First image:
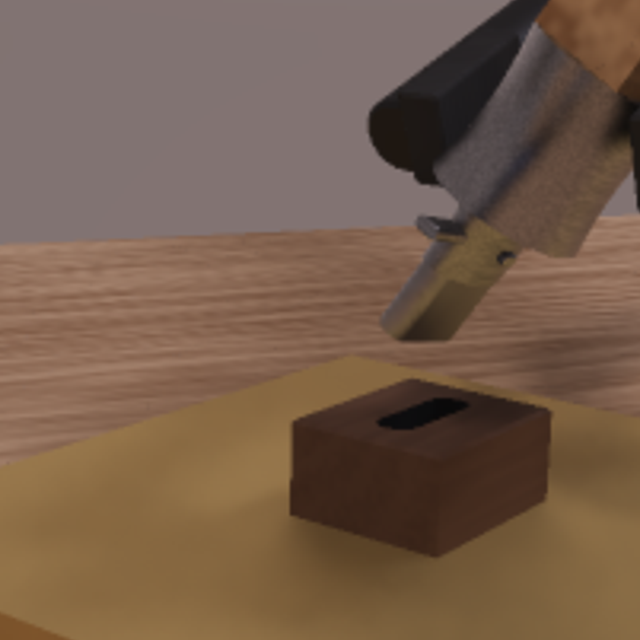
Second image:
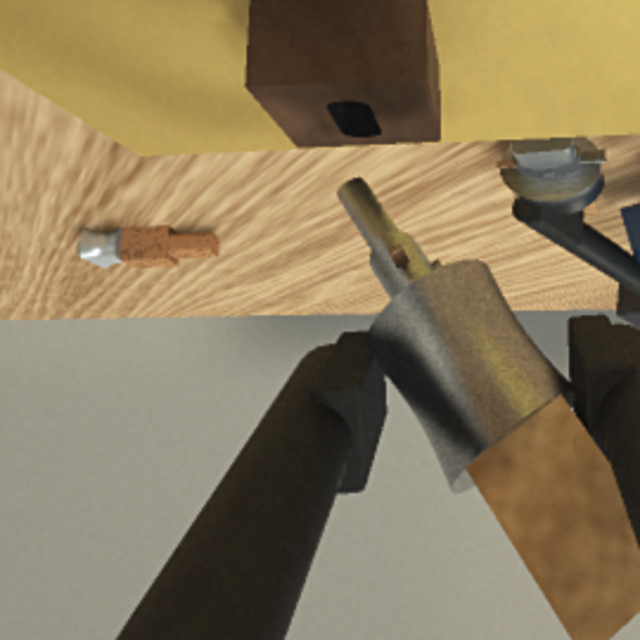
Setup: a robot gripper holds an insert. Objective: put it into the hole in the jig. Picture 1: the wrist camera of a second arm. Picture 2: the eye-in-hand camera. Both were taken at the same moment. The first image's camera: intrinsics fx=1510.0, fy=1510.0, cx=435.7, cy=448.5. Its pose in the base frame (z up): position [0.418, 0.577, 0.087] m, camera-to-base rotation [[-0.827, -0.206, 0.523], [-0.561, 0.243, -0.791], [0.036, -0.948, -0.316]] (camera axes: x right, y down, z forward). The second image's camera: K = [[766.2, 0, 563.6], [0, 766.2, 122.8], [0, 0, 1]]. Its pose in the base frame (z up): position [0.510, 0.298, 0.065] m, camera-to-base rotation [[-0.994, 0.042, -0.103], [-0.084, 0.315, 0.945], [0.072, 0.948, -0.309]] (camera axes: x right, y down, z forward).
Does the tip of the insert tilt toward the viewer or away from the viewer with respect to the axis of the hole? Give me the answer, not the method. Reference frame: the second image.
away
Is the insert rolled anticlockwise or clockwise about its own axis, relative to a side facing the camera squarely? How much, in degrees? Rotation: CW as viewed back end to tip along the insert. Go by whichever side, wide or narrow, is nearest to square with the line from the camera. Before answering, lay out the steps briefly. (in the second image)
Across its tip, its midline runs from (346, 210) to (371, 194)
Square to the camera, that would run from (346, 210) to (370, 194)
So it's rolled about 2° clockwise
Answer: clockwise, 2 deg
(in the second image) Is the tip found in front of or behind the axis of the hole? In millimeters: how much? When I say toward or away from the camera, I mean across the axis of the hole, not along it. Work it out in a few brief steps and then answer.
The second image: tip at (358, 202), hole at (355, 120)
The first image: tip at (414, 331), hole at (424, 413)
Let g be the gap along the axis, d the offset away from the second image's camera, and s the offset to the right in the second image
s ≈ 0.6 mm
In the second image it looks 12.5 mm out along the axis: 0.95 g + 0.32 d = 12.5
In the first image it looks -1.7 mm across the axis (right is positive): -0.69 d + 0.72 s = -1.7
Solving: g = 12.1 mm, d = 3.1 mm
Answer: behind, 3.1 mm
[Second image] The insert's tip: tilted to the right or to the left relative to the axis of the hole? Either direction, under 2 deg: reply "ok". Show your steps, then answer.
Tip at (358, 202)
50 mm back along its center line: (551, 492)
If it were straight, that would be at (354, 570)
The difference has a component of 186.9 px to the right
At about 7.77 px/mm, that's 186.9 / 7.77 = 24.1 mm
Its back end leans asin(24.1 / 50) = 29° that way, so its tip points to the left
Answer: left
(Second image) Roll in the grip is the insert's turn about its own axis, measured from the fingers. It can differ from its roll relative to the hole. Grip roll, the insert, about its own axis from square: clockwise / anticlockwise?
anticlockwise
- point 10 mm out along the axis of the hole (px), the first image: (426, 343)
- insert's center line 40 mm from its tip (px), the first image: (598, 87)
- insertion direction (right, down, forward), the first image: [-0.04, 0.95, 0.32]
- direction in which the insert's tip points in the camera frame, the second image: [-0.60, -0.70, 0.39]
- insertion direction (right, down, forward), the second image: [-0.07, -0.95, 0.31]
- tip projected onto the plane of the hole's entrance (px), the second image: (359, 126)
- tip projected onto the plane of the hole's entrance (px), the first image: (411, 418)
